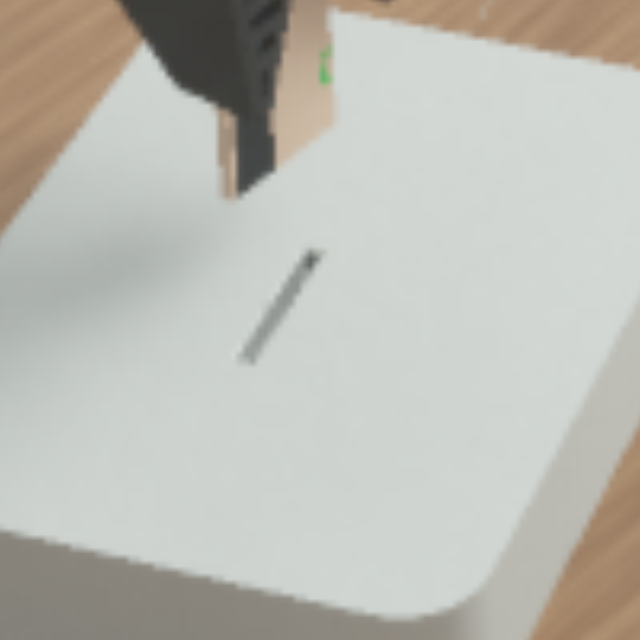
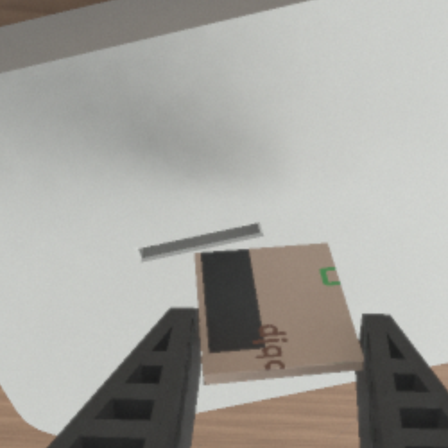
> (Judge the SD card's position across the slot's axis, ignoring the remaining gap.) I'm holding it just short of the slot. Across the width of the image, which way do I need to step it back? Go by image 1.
To the left.
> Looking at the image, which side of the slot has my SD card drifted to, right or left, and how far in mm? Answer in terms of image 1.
Right, 1.4 mm
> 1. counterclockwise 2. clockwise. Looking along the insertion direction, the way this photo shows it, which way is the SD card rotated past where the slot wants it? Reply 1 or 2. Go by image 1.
2
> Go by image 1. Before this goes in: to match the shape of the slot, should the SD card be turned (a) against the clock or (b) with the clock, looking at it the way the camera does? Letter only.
a
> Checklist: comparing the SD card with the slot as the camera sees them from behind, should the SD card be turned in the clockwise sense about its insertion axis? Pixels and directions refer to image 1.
No
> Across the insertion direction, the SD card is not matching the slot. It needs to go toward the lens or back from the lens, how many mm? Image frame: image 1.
Toward the lens, 14.5 mm.
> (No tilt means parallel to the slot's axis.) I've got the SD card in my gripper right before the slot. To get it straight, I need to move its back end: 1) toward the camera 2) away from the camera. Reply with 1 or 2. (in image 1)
1
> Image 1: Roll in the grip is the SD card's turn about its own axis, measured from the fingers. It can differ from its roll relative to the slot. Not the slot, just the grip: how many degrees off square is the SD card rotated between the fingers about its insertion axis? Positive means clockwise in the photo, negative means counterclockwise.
-2°
